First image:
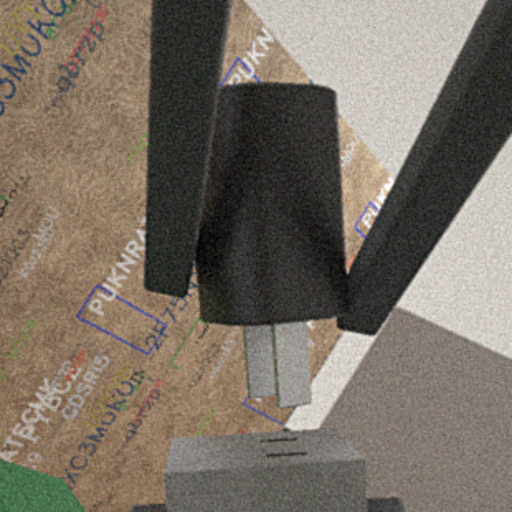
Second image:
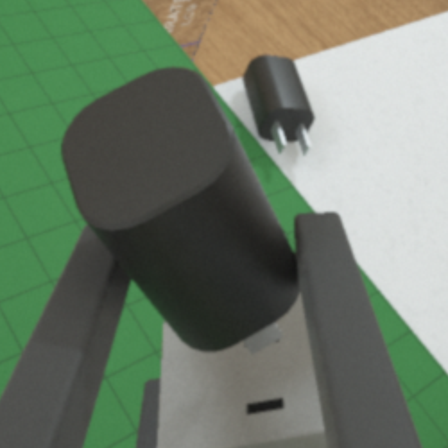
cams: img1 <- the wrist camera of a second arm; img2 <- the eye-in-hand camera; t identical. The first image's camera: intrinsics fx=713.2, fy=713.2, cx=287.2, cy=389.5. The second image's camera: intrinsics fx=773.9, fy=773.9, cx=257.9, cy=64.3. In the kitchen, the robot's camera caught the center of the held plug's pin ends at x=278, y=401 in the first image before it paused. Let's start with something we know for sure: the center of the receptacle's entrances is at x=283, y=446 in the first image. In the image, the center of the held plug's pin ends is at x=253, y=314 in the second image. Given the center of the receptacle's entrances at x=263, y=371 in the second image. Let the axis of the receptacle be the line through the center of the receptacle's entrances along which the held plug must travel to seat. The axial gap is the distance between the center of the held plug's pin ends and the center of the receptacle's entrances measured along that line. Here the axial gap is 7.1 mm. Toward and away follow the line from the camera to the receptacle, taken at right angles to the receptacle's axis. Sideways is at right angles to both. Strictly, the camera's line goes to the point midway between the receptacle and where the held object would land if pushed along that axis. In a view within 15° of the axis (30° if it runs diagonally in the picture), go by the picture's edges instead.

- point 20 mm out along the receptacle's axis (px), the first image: x=278, y=332
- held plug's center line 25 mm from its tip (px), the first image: x=269, y=263
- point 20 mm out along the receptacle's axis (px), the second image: x=232, y=315
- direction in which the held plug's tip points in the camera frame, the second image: [0.29, 0.68, 0.68]
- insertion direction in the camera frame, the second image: [0.26, 0.72, 0.64]
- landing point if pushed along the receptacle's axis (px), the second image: x=263, y=334
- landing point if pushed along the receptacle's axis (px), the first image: x=280, y=438
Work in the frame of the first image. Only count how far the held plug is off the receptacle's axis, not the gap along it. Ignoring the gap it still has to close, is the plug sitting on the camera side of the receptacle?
No
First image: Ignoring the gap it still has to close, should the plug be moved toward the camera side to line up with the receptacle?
Yes
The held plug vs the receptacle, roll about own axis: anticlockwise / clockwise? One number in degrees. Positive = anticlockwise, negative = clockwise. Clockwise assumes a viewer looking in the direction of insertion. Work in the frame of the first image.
20
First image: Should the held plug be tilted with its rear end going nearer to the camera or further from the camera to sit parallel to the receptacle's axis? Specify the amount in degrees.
further, 3°
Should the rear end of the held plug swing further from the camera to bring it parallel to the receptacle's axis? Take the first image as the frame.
yes
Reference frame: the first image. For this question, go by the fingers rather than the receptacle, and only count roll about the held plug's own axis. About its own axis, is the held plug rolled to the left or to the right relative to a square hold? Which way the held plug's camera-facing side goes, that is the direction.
right
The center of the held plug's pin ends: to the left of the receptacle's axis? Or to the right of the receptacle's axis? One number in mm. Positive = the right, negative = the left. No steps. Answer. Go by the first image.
-0.4
